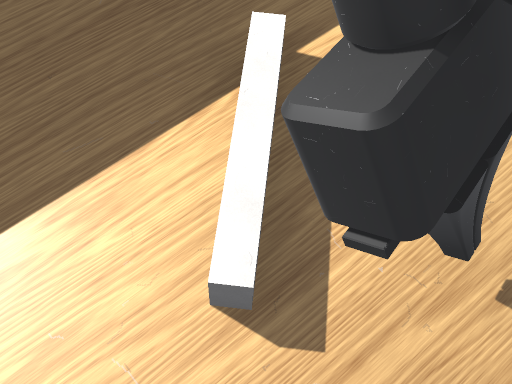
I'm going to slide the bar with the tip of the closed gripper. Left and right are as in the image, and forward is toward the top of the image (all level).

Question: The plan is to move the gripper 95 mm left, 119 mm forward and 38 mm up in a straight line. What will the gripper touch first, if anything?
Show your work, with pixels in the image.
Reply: Path of the gripper's tip: [462, 248] to [262, 7]
Height above the table: 23 mm to 61 mm
Nothing is in the way.
Answer: Nothing
